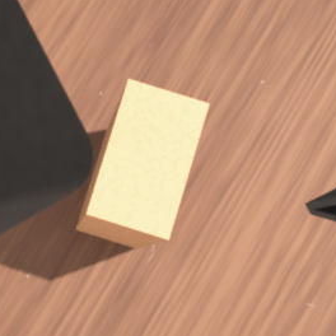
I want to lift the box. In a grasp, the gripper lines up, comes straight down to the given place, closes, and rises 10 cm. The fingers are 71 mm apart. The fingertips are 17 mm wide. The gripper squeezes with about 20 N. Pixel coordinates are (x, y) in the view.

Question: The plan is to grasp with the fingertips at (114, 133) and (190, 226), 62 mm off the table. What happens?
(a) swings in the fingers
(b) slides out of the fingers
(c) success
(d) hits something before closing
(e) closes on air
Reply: d
